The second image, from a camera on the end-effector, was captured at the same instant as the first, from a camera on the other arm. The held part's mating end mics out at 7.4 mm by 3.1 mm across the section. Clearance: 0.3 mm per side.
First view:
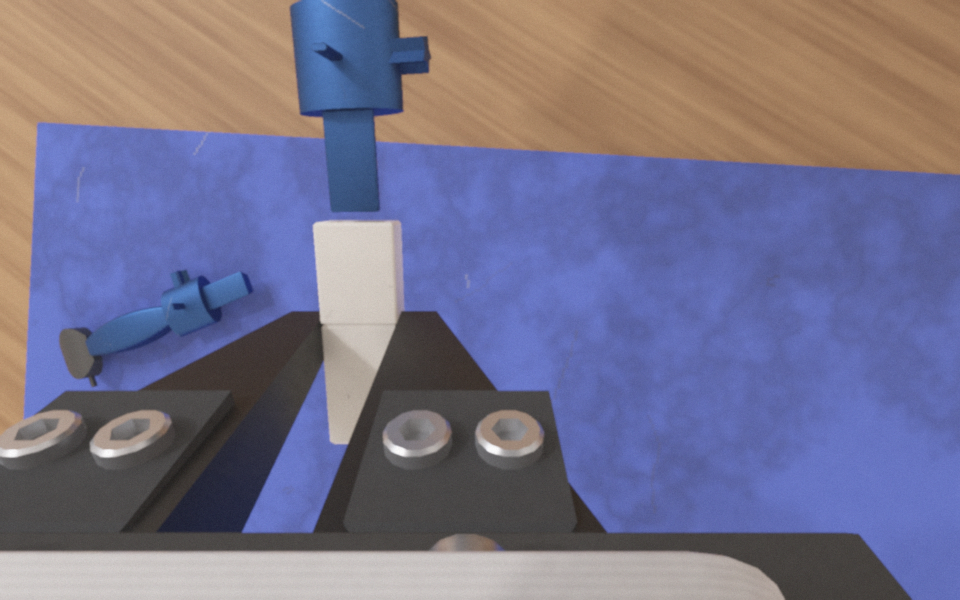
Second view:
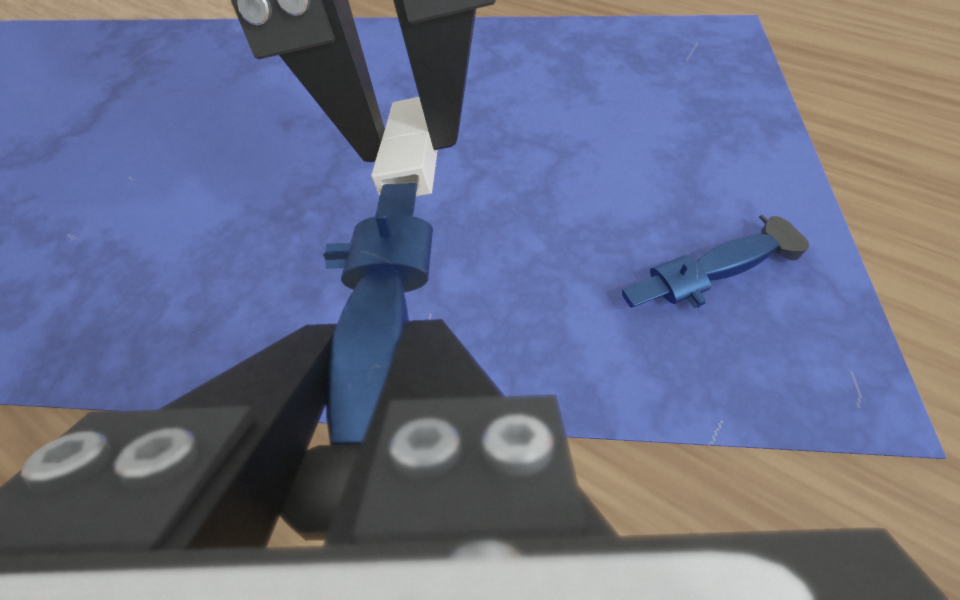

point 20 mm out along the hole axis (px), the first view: (350, 72)
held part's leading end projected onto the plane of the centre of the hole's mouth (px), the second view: (401, 185)
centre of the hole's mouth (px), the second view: (401, 185)
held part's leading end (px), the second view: (400, 189)
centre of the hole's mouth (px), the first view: (358, 221)
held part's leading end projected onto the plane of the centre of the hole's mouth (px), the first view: (359, 221)
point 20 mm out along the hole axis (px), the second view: (388, 248)
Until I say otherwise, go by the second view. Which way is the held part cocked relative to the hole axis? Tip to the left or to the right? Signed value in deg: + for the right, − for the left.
-0.9
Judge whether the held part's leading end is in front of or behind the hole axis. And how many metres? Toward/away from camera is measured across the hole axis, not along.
0.0001 m behind
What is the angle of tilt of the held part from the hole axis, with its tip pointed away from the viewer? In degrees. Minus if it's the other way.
0.4
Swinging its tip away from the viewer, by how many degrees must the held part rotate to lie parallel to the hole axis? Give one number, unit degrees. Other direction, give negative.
-0.4
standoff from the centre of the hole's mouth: 0.0014 m
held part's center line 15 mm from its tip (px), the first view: (350, 101)
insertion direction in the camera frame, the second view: [0.01, -0.74, 0.67]
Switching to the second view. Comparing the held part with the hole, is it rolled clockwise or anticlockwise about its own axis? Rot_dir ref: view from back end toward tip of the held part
clockwise
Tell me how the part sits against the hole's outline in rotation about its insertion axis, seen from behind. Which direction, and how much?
Clockwise, 9.3 degrees
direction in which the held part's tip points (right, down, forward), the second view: [-0.01, -0.74, 0.67]
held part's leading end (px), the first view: (358, 211)
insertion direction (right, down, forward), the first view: [0.00, 0.97, 0.23]
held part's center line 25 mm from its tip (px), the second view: (385, 272)
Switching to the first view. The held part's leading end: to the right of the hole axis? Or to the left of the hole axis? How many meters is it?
0.0000 m
